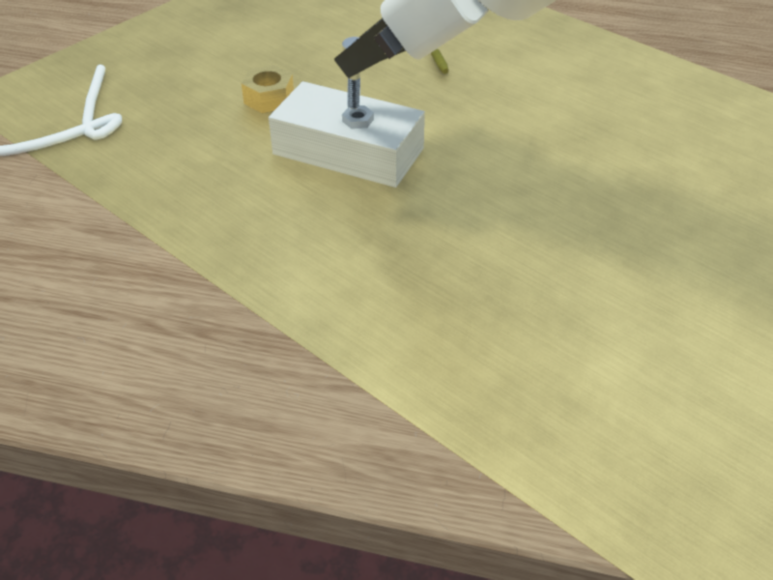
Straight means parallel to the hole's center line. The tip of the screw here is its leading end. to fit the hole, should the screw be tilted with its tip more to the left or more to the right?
right
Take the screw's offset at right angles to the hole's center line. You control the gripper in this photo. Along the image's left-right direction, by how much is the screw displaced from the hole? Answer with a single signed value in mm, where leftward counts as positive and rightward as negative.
+2.6 mm
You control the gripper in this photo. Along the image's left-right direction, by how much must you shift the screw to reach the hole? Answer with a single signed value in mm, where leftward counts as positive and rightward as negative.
-2.6 mm
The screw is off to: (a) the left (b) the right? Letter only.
a
